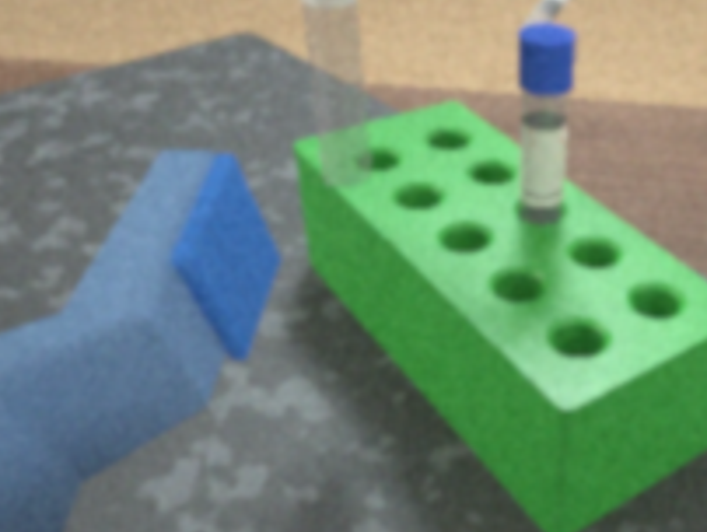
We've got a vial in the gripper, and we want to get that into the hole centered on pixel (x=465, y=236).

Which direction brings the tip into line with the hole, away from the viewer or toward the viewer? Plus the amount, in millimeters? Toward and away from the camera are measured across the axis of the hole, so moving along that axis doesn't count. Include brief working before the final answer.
Tip at (348, 177), hole at (465, 236)
Gap along the axis ≈ 15.5 mm
Pushed straight in, it lands at (352, 224)
Its miss has a component of 18.4 px away from the viewer
Scale that way ≈ 2.01 px/mm
Offset = 18.4 / 2.01 = 9.2 mm
Final answer: toward, 9.2 mm

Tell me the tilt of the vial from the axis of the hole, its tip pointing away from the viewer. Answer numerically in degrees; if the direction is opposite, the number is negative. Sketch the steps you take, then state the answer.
If it were straight, the vial would be seen about 59° from end-on
It's seen about 62° from end-on
Its upper end leans 62 - 59 = 3° away from the viewer, so its tip points toward the viewer
Final answer: -3

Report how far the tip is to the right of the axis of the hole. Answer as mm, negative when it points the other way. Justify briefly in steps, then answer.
Tip at (348, 177), hole at (465, 236)
Gap along the axis ≈ 15.5 mm
Pushed straight in, it lands at (352, 224)
Its miss has a component of 112.1 px to the left
Scale that way ≈ 3.68 px/mm
Offset = 112.1 / 3.68 = 30.5 mm
Final answer: -30.5
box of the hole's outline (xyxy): [441, 223, 489, 250]
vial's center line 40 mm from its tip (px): (333, 35)
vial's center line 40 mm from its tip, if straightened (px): (334, 37)
